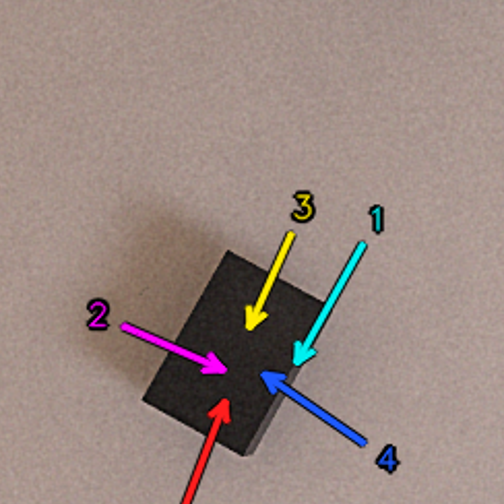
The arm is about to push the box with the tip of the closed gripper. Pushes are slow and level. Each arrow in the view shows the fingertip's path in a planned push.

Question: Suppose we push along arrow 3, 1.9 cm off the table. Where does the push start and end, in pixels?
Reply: From (291, 234) to (249, 326)

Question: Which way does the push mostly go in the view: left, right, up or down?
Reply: down

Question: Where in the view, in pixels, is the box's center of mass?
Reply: (240, 354)

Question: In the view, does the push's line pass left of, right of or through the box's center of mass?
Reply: Through it

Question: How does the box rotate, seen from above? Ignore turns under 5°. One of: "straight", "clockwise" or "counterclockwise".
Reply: straight
